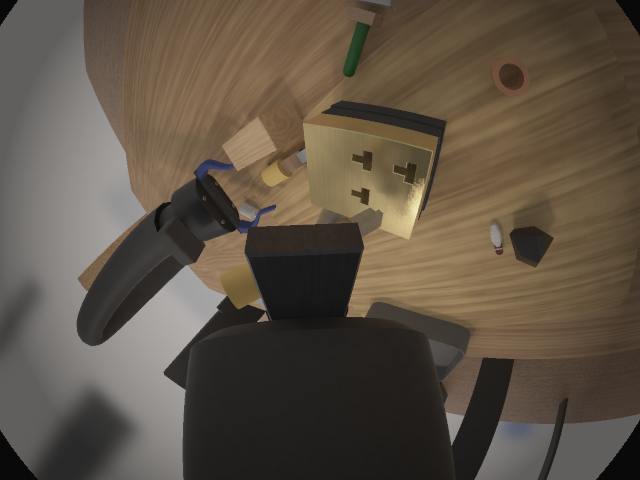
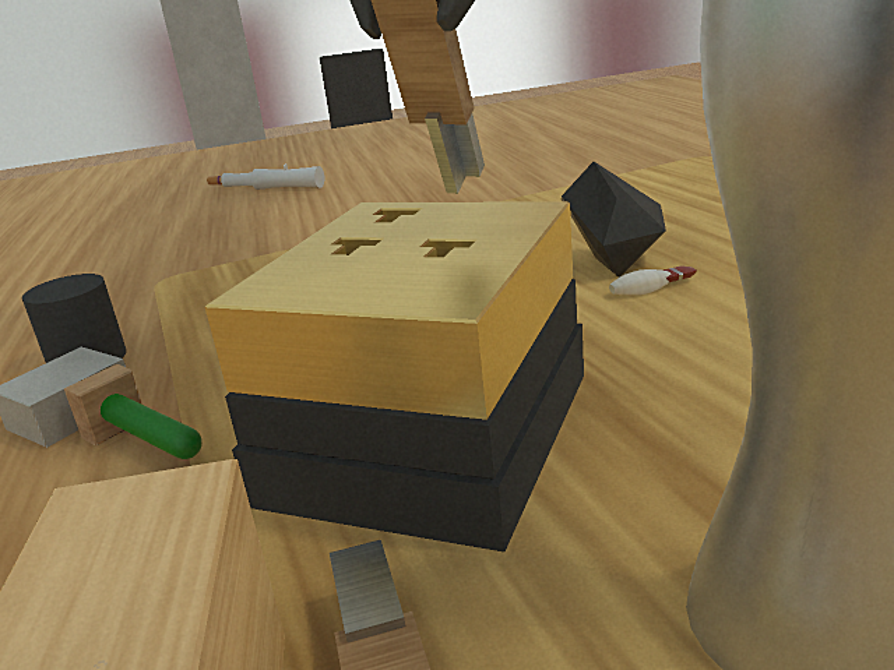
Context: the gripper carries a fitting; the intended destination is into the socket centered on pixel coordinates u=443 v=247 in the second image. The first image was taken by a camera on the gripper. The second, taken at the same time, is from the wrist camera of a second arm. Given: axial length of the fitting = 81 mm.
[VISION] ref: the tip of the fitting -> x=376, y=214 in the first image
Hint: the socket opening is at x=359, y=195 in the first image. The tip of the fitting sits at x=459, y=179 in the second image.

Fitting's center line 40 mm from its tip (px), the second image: x=415, y=19
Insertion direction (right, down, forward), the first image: [0.54, -0.62, 0.57]
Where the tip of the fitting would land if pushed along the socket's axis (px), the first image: x=383, y=202
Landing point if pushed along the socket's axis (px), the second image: x=463, y=226
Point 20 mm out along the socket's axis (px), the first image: x=343, y=215

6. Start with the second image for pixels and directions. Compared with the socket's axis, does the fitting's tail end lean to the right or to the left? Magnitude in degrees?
Left, 8°

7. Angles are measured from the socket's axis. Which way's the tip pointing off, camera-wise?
Away from the camera.

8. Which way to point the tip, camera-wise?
Toward the camera.

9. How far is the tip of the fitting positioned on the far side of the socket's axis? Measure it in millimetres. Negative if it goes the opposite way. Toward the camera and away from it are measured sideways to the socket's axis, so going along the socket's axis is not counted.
13.8

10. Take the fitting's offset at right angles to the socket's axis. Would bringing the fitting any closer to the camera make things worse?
No
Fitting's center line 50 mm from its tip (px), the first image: x=291, y=260
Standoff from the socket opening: 11.2 mm
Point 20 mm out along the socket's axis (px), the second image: x=432, y=157
